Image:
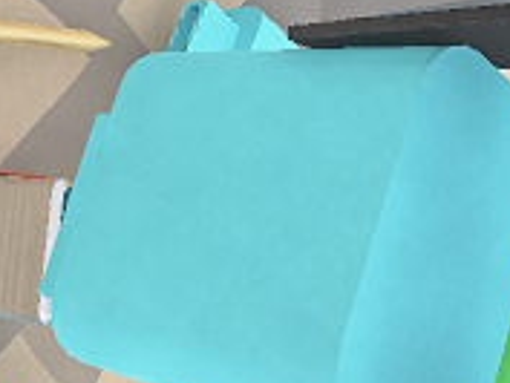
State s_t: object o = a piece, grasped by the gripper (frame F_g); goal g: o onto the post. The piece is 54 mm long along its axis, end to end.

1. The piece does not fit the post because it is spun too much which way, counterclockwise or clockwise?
clockwise
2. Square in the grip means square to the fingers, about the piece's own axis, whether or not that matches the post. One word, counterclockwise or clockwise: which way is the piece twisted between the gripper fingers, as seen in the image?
clockwise
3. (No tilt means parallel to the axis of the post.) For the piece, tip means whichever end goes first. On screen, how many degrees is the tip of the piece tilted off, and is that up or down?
2°, up
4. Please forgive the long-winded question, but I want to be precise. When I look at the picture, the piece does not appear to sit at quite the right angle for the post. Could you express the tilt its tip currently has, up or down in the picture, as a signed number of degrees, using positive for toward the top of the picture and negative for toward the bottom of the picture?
+2°
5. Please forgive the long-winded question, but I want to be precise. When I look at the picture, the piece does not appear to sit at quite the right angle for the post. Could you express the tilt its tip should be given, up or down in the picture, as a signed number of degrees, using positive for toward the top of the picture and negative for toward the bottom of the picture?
-2°
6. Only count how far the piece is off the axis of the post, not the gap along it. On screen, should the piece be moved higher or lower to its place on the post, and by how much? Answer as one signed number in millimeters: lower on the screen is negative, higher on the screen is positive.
-5.0 mm
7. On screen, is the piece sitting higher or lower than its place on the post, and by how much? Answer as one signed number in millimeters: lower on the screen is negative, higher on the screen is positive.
+5.0 mm
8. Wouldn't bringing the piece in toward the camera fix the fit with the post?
Yes
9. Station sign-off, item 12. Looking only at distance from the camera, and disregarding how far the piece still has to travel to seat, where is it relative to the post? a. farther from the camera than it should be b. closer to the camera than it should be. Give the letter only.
a
